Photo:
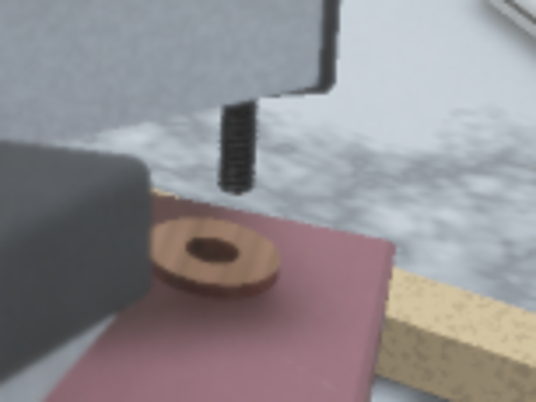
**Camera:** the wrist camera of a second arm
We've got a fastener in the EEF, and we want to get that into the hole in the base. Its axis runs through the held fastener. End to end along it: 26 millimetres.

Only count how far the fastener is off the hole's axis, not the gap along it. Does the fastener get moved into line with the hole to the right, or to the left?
left

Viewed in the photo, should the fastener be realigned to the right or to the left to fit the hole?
Left

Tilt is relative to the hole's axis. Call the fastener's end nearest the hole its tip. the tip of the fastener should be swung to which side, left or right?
left

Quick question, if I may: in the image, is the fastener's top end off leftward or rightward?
It is off 4.4° leftward.

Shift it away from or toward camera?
Away

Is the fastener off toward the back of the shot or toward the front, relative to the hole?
Toward the front
